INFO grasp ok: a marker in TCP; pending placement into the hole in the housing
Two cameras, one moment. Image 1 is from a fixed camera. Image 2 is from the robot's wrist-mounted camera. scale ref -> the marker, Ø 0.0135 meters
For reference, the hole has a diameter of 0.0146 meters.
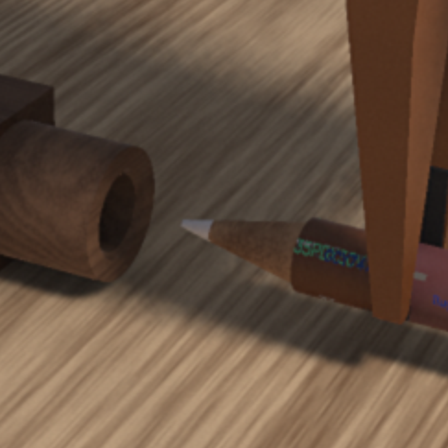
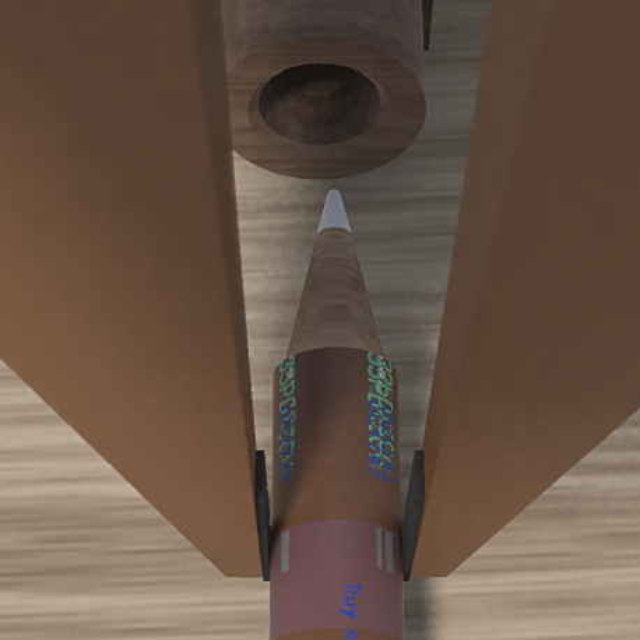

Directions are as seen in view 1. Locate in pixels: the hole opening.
(121, 214)
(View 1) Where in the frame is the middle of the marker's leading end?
(183, 223)
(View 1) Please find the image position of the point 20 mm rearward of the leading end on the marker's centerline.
(285, 249)
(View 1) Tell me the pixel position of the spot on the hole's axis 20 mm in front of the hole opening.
(221, 240)
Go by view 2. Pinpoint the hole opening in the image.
(319, 113)
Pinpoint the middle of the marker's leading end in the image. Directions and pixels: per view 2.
(333, 192)
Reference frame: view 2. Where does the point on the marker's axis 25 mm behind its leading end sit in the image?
(335, 386)
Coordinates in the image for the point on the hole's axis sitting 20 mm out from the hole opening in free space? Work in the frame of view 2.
(320, 257)
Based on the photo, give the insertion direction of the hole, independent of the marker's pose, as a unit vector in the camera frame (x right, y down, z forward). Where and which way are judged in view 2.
[0.00, -0.93, 0.37]
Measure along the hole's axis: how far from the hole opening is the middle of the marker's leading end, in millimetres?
11.6 mm
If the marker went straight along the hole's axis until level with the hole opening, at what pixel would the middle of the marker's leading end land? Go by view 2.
(333, 111)
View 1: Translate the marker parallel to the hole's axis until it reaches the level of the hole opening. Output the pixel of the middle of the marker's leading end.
(126, 209)
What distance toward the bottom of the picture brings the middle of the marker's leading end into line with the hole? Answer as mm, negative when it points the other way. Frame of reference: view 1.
1.2
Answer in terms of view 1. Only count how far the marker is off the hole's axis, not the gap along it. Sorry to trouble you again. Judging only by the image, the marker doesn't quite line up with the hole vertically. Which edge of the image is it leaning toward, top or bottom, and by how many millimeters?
Top, 1.2 mm
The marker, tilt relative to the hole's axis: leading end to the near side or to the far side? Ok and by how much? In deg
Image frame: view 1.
0°
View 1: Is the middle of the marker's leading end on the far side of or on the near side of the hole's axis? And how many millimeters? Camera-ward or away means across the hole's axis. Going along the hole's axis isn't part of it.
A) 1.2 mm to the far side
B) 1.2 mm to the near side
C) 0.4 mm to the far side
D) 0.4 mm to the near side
A
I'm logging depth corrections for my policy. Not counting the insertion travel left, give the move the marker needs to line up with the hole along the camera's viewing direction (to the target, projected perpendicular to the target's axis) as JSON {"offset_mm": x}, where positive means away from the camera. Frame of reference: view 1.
{"offset_mm": -1.2}
